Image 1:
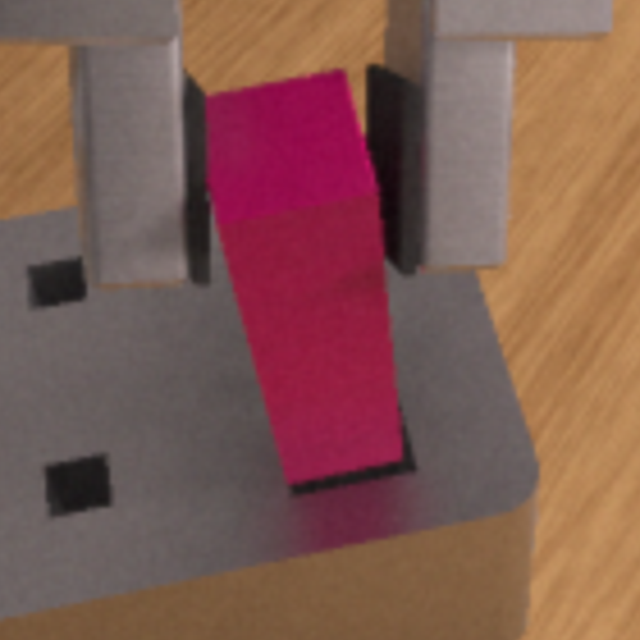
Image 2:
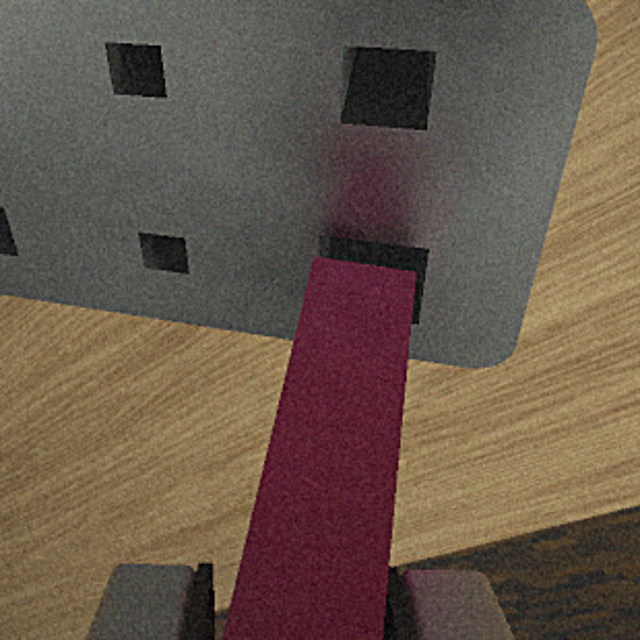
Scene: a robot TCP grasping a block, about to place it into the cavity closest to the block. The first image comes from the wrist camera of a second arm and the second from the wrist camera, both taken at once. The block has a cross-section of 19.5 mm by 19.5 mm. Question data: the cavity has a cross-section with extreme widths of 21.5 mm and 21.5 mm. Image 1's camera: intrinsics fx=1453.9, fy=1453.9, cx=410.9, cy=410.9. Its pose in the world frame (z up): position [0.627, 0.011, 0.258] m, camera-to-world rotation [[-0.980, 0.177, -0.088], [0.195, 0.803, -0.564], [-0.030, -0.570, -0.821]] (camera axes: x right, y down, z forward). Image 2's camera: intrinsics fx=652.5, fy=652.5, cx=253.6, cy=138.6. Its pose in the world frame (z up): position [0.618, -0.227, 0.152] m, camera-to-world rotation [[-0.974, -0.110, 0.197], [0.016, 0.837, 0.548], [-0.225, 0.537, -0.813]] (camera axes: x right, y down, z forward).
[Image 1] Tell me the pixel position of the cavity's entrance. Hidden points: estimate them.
(342, 432)

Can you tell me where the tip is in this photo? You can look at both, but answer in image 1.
(333, 421)

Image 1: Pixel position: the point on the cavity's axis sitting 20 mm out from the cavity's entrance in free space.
(334, 361)

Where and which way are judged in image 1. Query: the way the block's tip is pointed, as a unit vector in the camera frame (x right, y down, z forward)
[0.03, 0.45, 0.89]

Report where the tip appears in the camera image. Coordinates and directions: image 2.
(362, 293)

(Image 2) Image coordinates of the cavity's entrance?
(370, 281)

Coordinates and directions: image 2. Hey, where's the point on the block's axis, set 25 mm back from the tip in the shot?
(343, 409)

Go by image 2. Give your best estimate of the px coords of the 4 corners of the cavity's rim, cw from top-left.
(319, 235), (429, 248), (418, 324), (317, 309)

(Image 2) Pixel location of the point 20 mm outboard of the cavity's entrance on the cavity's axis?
(361, 359)

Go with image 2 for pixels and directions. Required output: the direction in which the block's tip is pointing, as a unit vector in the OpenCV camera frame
[0.25, -0.64, 0.72]

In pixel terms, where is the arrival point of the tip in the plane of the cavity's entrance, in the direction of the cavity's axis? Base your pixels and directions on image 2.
(364, 280)

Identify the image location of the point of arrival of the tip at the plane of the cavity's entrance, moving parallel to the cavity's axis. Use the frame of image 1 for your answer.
(335, 433)

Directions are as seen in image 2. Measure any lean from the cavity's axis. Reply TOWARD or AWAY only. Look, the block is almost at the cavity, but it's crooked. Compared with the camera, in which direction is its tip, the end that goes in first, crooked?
TOWARD

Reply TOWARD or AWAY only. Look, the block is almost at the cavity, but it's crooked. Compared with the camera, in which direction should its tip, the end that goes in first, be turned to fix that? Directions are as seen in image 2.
AWAY

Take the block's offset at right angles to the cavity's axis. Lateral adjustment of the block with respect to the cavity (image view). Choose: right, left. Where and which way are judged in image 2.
Right

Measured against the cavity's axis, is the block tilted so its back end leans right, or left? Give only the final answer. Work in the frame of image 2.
Left

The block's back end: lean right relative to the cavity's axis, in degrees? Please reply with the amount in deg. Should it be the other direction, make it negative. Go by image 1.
-1
